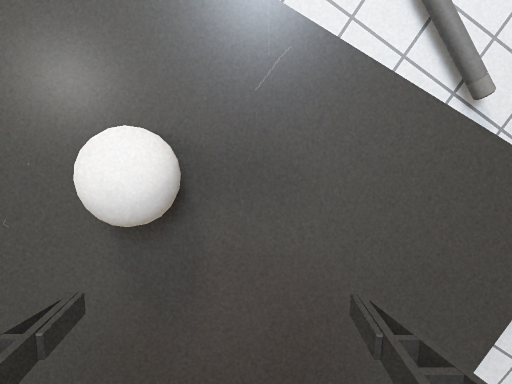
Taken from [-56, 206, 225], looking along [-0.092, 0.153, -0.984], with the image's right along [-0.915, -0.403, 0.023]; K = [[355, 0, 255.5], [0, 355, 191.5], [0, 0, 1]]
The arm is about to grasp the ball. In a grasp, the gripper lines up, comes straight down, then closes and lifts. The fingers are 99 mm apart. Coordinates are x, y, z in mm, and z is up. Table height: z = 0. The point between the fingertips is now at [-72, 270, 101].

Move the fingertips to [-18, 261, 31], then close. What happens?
It's held firmly, and lifts cleanly.
